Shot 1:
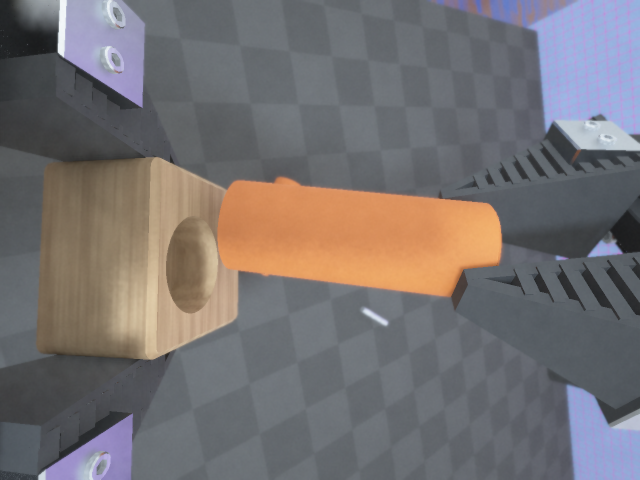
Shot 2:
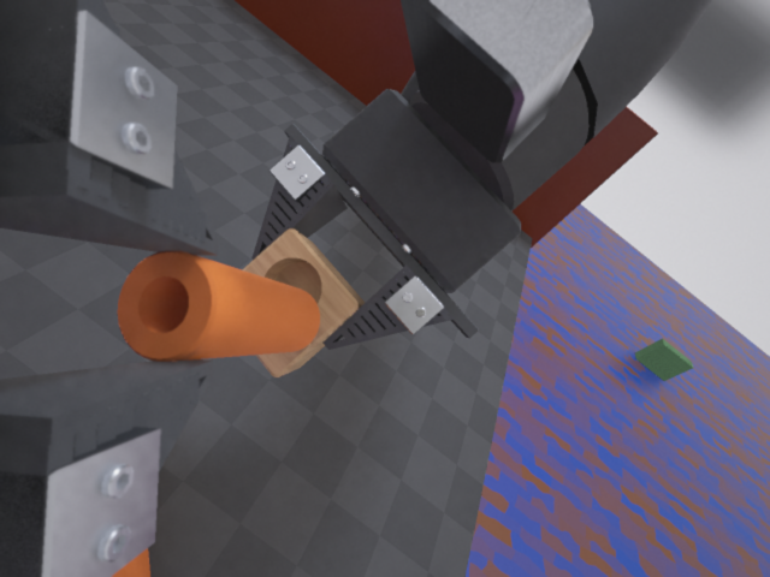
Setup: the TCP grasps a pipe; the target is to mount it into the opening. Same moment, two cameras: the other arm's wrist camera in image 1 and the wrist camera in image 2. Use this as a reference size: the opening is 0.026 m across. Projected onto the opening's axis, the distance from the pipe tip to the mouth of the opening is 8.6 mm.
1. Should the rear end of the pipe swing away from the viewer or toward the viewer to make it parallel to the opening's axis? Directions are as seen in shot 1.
toward
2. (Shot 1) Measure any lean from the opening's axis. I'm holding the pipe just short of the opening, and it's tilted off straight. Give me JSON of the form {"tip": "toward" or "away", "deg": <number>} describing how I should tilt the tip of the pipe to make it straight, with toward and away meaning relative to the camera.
{"tip": "away", "deg": 2}
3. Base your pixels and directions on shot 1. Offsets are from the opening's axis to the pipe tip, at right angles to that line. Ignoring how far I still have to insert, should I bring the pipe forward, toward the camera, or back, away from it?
I should bring it forward.
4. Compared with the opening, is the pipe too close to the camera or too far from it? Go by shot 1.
Too far
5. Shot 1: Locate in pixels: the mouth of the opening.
[195, 264]
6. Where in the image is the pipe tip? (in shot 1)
[237, 225]
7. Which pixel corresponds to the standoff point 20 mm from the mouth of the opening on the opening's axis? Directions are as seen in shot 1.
[267, 264]
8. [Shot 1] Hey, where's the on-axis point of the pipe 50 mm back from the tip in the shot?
[413, 244]
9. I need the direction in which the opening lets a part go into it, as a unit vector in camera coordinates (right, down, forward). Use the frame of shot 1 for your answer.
[-0.99, 0.01, 0.15]
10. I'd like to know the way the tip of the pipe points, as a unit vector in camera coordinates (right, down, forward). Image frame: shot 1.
[-0.99, -0.11, 0.11]
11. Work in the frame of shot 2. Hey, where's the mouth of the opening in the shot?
[291, 288]
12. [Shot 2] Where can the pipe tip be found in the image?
[289, 319]
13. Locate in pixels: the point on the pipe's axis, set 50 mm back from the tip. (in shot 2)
[211, 310]
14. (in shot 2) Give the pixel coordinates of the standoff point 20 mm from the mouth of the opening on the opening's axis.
[274, 284]
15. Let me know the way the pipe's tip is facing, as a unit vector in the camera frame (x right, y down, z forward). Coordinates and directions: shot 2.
[0.18, 0.13, 0.98]
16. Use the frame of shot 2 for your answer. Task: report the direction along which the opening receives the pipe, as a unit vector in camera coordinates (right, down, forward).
[0.08, 0.07, 0.99]
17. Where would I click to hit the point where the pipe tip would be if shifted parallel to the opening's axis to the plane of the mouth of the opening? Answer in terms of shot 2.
[296, 319]
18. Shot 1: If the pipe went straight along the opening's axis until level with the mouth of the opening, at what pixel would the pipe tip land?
[209, 225]
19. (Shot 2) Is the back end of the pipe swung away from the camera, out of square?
Yes
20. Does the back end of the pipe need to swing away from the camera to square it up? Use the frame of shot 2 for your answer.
No
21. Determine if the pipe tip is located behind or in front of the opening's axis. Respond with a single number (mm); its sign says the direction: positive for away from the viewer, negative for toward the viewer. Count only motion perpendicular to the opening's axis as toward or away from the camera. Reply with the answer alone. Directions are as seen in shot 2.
-3.2
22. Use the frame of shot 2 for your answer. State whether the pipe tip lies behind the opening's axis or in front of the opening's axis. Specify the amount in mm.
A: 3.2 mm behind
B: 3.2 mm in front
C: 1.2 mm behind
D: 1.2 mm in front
B
